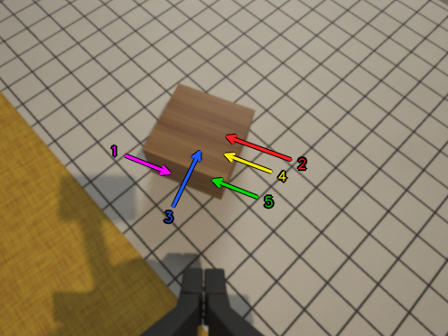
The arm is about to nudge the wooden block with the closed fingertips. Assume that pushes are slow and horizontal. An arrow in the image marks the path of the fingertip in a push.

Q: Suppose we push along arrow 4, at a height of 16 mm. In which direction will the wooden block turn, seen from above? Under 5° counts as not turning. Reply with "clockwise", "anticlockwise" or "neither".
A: neither

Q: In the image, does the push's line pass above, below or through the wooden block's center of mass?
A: Through it

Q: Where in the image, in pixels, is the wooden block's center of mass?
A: [200, 143]

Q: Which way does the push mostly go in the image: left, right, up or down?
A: left

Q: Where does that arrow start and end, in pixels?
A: From [270, 171] to [225, 154]
